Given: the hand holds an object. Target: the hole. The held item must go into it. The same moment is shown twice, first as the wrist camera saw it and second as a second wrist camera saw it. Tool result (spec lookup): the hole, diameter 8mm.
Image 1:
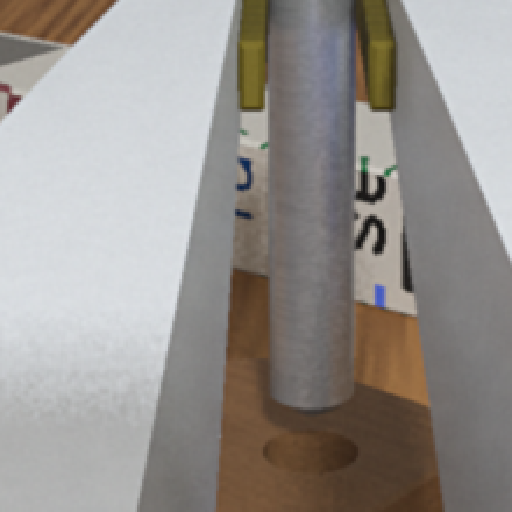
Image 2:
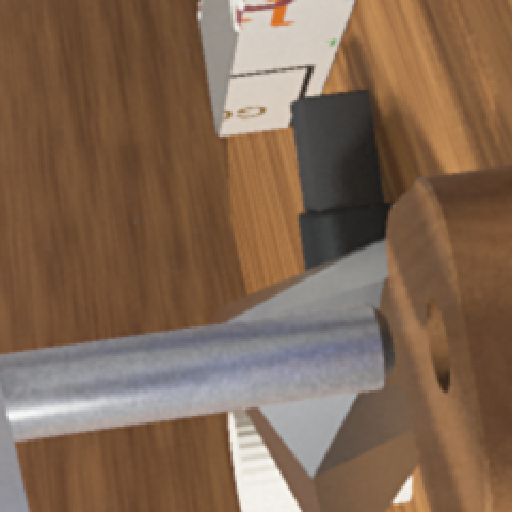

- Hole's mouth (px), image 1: (310, 451)
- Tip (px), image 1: (311, 402)
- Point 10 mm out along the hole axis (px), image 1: (310, 338)
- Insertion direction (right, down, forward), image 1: [0.00, 0.98, 0.19]
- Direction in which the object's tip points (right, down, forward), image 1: [0.00, 0.98, 0.19]
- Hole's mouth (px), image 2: (438, 344)
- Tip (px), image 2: (388, 344)
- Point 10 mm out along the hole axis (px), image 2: (318, 361)
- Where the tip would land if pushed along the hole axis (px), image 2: (435, 337)
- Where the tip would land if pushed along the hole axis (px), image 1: (311, 446)

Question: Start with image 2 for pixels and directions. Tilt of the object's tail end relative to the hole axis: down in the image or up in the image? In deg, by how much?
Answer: 0°

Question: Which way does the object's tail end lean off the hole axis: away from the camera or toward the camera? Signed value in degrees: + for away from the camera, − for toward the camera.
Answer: 0

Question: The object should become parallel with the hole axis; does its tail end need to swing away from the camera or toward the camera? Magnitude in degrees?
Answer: 0°

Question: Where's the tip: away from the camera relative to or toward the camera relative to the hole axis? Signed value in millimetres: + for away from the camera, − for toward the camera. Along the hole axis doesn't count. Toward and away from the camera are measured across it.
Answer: 0.5
